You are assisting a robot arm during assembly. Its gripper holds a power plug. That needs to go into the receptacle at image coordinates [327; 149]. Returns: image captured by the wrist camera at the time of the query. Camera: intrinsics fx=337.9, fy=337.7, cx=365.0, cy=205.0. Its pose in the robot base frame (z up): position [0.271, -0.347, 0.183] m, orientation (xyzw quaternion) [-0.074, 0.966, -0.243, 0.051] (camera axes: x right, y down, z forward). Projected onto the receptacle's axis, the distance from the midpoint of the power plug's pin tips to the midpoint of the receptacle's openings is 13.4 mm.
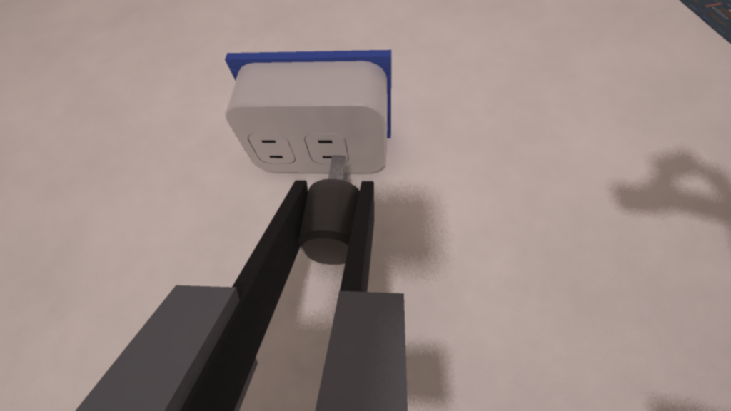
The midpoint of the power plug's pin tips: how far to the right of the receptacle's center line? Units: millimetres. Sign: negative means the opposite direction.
7.4

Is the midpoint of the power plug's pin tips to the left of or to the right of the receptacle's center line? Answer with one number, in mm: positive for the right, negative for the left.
7.4

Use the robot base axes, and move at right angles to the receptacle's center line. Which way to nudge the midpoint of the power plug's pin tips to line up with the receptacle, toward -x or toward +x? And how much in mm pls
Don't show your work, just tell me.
8.7 mm +x

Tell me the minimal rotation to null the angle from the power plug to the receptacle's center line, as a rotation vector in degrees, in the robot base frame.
[-6, -1, 0]

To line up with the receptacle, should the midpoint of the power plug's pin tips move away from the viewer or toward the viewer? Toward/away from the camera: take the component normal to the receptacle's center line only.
Away

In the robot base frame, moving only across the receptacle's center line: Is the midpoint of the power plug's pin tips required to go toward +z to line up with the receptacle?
No

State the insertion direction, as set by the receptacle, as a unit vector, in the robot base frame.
[0.12, -0.99, 0.00]

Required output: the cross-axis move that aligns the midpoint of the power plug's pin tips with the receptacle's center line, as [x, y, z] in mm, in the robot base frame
[8.7, 1.0, -5.6]

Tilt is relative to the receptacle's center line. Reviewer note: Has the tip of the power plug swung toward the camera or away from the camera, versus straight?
The tip has swung 6° away from the camera.

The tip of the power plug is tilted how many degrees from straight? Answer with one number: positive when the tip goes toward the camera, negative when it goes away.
-6°

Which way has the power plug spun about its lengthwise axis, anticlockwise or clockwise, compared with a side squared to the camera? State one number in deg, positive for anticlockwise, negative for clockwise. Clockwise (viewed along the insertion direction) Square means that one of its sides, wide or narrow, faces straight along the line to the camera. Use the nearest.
12
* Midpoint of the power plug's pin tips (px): (340, 165)
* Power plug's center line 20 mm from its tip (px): (335, 199)
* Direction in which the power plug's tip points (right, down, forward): [0.06, -0.82, 0.57]
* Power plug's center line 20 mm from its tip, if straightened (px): (336, 201)
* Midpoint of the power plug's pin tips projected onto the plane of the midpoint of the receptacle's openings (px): (342, 142)
